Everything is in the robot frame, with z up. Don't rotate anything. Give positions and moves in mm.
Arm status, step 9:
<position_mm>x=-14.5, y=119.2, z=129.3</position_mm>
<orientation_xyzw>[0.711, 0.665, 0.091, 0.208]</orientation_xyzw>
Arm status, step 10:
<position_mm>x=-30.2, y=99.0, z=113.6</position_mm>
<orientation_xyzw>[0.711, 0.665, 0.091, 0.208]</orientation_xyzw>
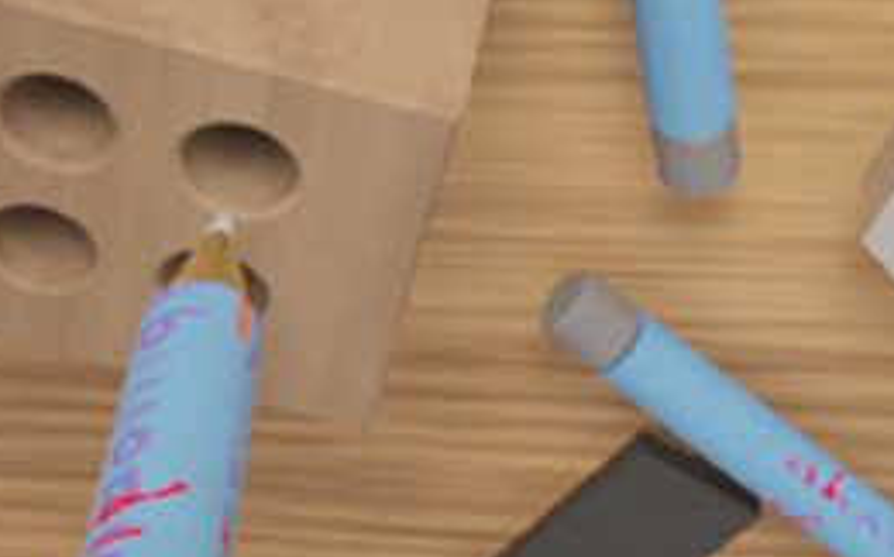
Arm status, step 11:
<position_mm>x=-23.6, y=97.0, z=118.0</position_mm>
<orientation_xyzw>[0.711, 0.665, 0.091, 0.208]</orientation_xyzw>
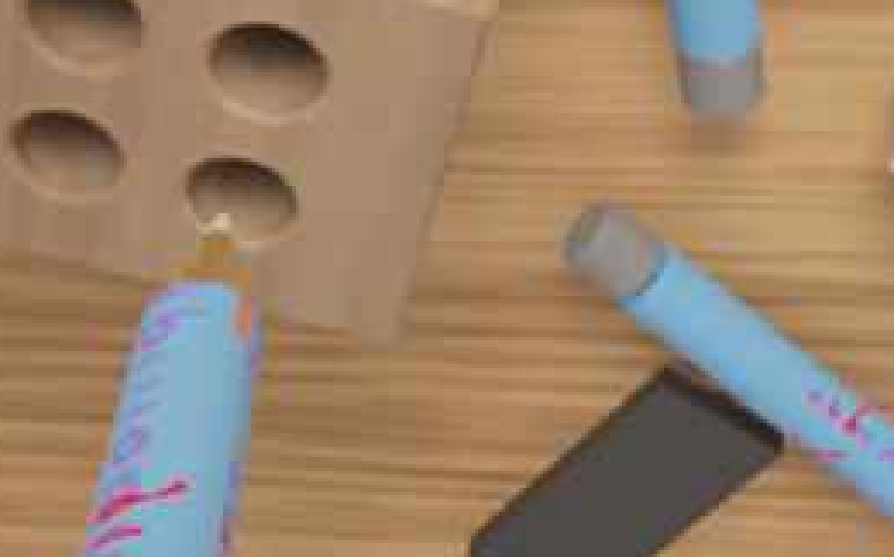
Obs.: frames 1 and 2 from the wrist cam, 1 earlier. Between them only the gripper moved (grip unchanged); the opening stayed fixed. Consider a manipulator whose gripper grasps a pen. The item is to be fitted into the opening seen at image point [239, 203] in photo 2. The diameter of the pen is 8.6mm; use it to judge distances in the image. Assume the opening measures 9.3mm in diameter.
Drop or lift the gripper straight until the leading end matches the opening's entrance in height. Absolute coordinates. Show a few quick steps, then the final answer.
Now at x=-23.6, y=97.0, z=118.0
Move by x=0.0, y=0.0, z=-5.9
x: -23.6 + 0.0 = -23.6
y: 97.0 + 0.0 = 97.0
z: 118.0 - 5.9 = 112.1
Answer: x=-23.6, y=97.0, z=112.1
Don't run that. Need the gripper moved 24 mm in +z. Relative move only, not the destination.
x=0.0, y=0.0, z=24.0
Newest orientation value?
[0.711, 0.665, 0.091, 0.208]
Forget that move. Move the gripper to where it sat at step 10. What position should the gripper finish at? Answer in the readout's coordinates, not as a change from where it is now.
x=-30.2, y=99.0, z=113.6
